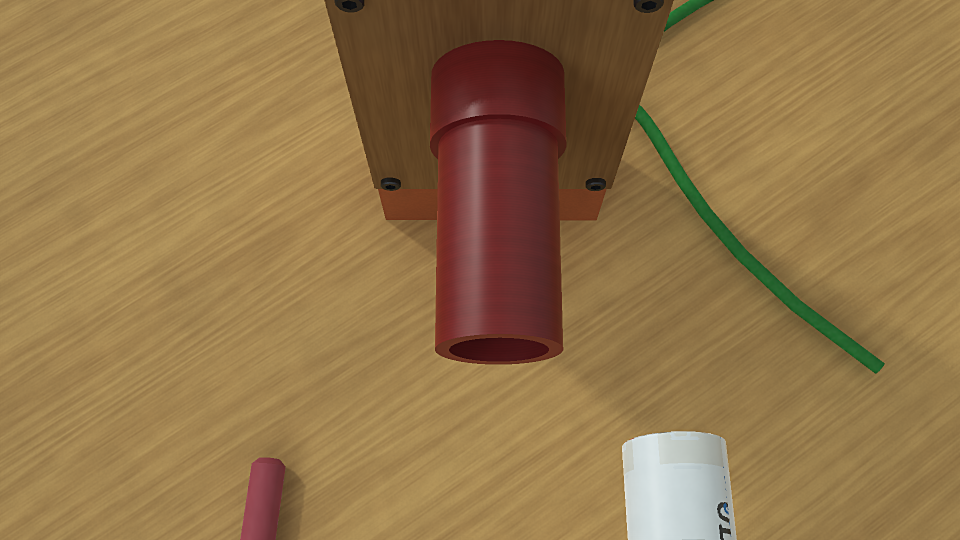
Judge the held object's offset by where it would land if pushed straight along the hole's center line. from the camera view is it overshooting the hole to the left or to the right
to the right
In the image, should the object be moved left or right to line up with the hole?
Left
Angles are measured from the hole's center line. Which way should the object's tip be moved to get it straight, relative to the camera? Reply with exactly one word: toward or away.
toward
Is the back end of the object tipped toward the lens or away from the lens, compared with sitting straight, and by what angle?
Toward the lens, 6°
